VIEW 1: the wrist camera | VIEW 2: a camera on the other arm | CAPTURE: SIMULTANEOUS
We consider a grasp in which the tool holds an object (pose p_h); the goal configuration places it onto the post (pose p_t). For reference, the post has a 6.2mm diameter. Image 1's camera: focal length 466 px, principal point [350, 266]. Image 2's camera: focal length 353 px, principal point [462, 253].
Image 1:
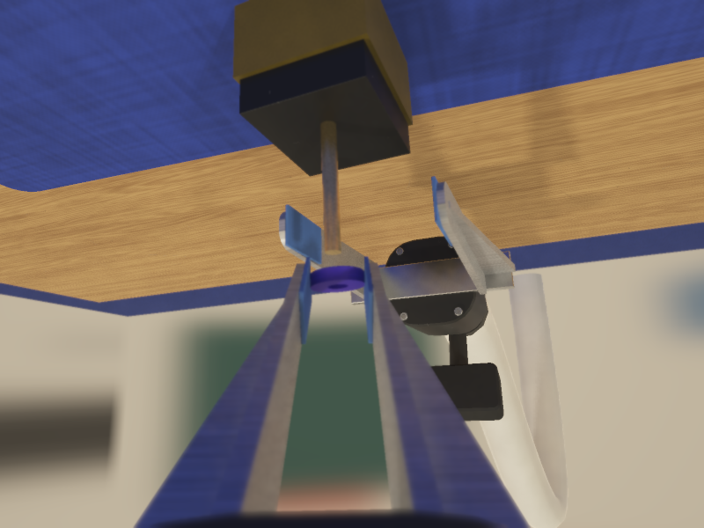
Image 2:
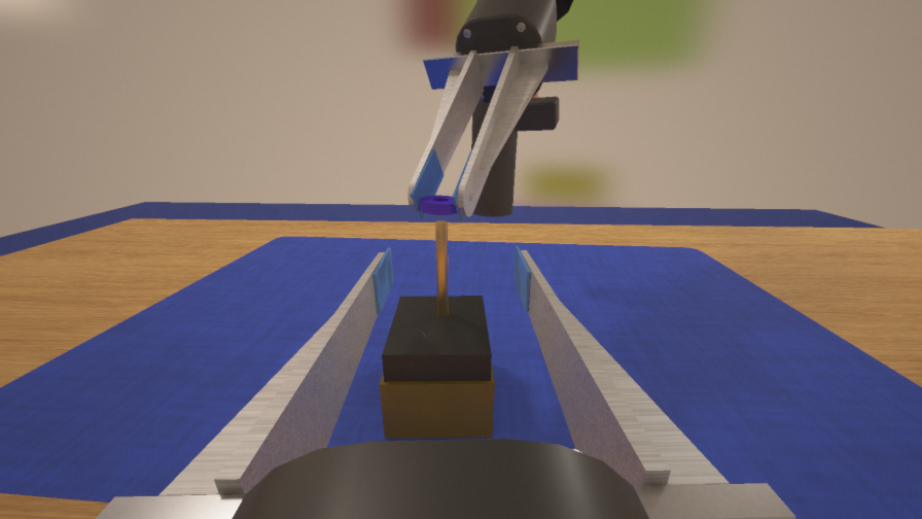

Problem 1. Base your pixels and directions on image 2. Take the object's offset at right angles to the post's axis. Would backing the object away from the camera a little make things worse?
No
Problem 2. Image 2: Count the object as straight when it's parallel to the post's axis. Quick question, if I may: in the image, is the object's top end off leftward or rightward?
It is off 2° rightward.
